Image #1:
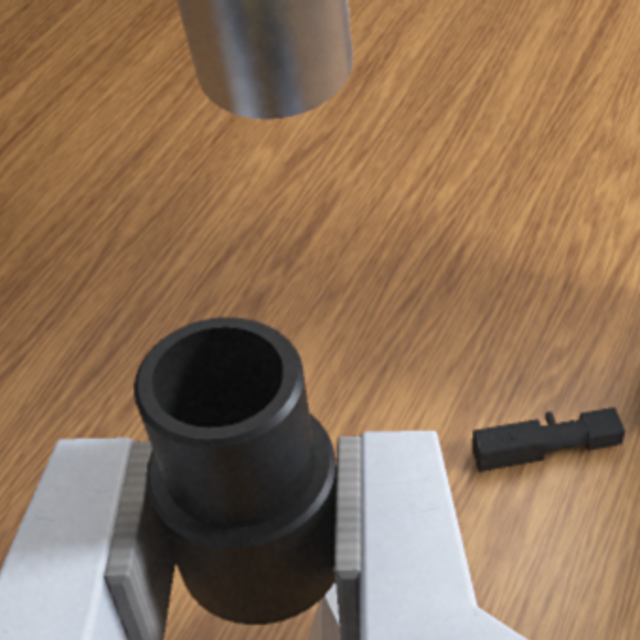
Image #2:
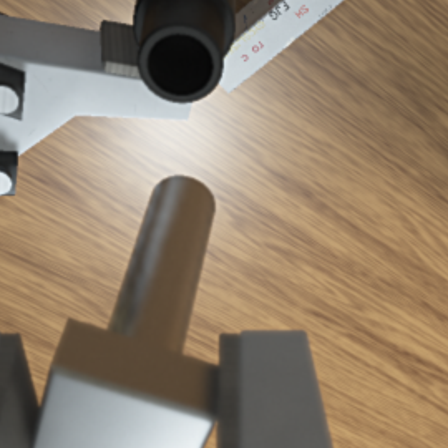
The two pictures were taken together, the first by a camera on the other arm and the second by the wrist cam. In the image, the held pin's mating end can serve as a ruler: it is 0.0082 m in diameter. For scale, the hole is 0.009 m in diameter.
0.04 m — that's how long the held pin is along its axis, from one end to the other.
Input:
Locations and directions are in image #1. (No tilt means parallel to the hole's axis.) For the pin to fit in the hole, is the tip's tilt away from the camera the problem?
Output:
Yes
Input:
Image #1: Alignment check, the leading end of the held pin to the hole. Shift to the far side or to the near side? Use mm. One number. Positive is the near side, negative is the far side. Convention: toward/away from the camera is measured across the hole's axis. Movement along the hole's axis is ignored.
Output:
1.5
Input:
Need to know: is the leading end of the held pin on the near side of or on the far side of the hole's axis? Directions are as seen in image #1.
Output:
Far side
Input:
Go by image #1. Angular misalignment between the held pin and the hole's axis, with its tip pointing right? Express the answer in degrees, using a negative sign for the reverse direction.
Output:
3
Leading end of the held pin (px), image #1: (274,62)
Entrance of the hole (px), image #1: (217,375)
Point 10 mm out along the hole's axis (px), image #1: (190,266)
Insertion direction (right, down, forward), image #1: [0.02, 0.54, 0.84]
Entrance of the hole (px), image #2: (180,65)
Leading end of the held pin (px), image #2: (183,204)
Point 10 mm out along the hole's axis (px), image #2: (176,105)
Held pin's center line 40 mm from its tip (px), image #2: (115,446)
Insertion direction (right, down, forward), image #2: [0.01, -0.75, 0.67]
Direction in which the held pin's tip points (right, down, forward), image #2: [0.11, -0.70, 0.71]
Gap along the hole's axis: 21.4 mm
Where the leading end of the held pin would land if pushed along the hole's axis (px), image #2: (190,111)
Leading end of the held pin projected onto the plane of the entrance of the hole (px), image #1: (310,342)
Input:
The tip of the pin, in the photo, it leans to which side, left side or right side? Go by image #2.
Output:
right
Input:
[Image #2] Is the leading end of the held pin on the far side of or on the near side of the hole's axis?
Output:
Far side
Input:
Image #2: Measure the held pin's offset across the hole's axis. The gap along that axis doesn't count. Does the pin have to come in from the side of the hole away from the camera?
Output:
Yes
